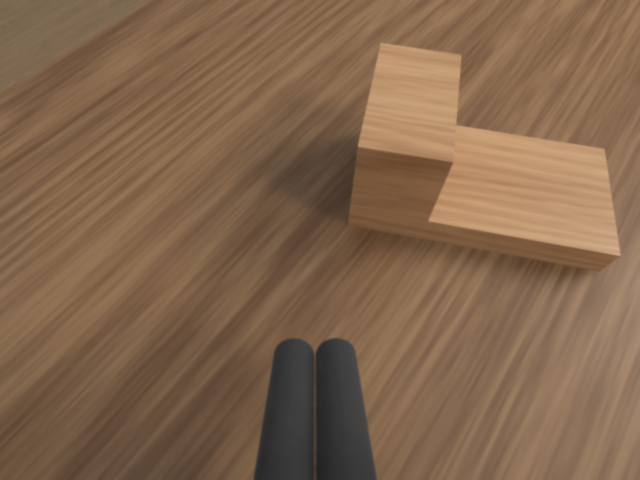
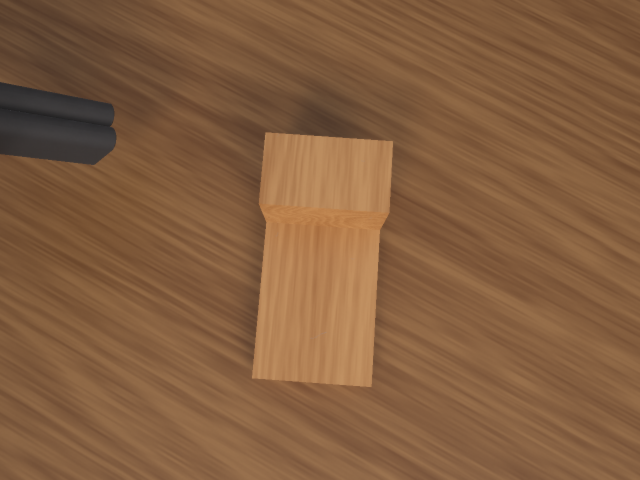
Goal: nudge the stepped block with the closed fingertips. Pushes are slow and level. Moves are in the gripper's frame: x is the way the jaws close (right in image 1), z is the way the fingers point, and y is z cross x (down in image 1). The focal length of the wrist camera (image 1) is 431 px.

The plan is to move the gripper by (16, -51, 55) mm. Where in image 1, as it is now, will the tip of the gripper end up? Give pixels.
(365, 133)

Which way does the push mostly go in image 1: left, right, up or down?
up

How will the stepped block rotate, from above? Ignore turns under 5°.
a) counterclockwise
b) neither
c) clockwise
c
